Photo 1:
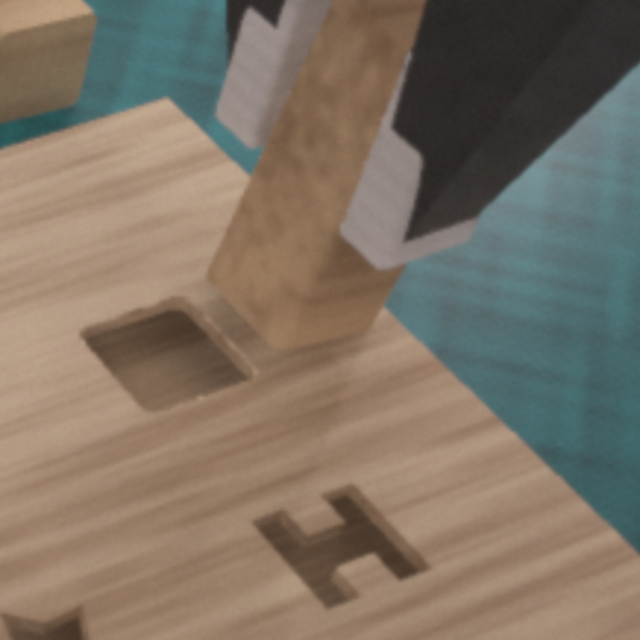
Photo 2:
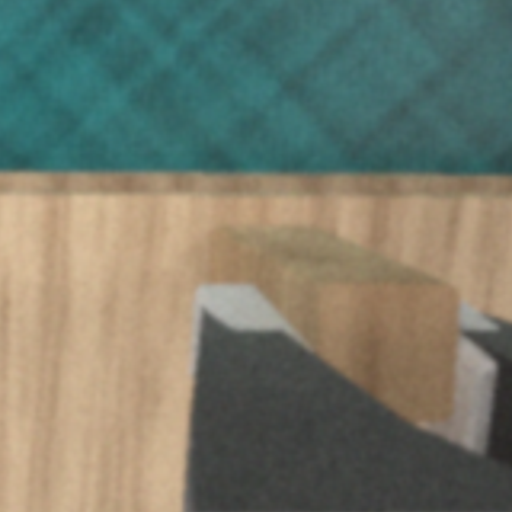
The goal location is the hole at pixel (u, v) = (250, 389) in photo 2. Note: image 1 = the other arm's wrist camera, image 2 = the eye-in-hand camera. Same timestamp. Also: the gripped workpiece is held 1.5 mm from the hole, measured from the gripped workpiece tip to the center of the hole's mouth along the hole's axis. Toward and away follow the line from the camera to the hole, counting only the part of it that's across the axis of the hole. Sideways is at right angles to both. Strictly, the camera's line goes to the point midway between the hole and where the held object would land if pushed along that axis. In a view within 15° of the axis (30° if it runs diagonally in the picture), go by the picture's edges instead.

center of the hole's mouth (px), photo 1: (166, 352)
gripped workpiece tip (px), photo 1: (287, 300)
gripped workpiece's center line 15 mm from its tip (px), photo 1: (353, 173)
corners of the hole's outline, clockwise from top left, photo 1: (76, 331), (184, 294), (260, 374), (148, 414)
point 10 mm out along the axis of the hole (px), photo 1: (191, 274)
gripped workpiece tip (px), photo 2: (265, 281)
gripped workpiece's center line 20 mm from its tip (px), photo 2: (336, 323)
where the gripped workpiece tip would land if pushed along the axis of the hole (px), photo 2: (261, 276)
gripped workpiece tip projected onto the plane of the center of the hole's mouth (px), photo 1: (283, 312)
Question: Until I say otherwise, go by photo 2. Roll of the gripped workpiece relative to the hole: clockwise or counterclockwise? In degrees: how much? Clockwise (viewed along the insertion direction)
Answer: 0.2° counterclockwise
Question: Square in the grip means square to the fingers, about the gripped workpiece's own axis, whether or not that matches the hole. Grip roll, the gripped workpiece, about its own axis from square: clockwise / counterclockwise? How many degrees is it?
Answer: 0.2° clockwise
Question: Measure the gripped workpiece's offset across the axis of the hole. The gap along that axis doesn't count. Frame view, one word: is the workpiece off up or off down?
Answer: up
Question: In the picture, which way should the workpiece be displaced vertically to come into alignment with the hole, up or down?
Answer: Down
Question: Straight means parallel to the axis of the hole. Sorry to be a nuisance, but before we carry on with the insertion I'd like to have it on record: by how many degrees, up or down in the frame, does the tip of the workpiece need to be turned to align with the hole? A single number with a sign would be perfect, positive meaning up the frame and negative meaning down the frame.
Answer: +8.5°
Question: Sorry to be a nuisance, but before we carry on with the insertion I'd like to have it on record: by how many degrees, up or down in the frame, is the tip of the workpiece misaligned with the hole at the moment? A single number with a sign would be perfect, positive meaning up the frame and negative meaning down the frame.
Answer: -8.5°
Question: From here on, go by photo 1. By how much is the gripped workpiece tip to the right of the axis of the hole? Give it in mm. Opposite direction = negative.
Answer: 9.3
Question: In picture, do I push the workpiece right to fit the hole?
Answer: No
